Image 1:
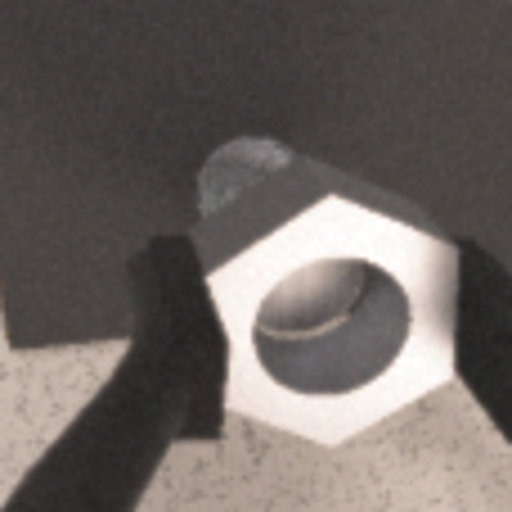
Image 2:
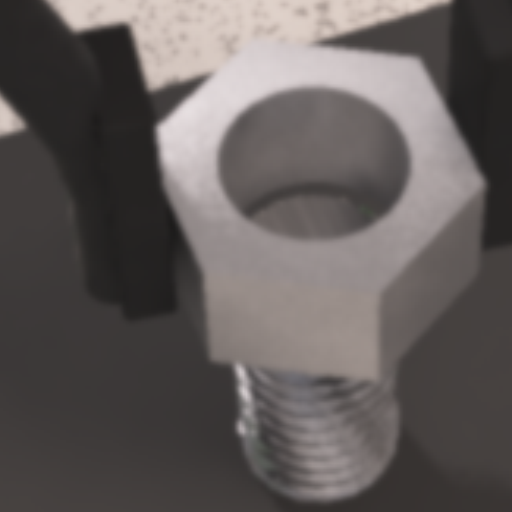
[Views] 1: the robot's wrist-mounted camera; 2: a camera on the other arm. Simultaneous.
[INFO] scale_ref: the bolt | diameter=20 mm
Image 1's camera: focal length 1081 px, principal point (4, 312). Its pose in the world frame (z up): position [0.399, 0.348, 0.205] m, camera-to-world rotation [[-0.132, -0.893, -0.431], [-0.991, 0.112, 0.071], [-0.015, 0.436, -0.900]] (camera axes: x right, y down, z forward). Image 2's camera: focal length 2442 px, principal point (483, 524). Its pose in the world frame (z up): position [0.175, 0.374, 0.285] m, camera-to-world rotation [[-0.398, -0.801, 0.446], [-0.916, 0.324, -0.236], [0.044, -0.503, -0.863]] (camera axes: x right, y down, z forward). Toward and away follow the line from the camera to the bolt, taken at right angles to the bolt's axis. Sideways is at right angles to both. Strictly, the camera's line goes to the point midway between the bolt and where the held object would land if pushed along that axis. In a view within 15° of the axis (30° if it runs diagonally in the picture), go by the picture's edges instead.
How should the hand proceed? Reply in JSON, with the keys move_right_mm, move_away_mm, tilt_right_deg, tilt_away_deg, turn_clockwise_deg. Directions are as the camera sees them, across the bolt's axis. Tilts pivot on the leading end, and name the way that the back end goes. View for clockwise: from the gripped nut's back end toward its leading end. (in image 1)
{"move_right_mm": -0.3, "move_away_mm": 0.1, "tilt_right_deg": 0, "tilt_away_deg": 0, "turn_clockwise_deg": 0}
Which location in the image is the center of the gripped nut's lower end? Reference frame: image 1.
(301, 274)
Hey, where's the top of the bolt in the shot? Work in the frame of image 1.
(299, 275)
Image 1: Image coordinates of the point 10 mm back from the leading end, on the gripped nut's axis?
(318, 305)
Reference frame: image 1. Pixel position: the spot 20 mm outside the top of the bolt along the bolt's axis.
(334, 339)
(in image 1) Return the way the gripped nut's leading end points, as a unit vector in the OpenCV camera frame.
[0.01, -0.44, 0.90]
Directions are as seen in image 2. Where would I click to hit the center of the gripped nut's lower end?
(315, 255)
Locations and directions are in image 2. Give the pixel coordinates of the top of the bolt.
(314, 259)
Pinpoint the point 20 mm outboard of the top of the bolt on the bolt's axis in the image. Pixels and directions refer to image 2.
(311, 147)
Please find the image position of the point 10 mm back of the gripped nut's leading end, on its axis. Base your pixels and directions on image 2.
(314, 201)
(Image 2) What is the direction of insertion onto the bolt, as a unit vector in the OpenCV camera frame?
[-0.04, 0.50, 0.86]
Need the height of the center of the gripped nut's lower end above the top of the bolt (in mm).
0
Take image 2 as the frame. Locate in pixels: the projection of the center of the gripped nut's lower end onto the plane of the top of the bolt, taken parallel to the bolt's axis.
(315, 257)
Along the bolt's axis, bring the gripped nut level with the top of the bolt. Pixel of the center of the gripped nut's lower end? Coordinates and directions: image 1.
(300, 274)
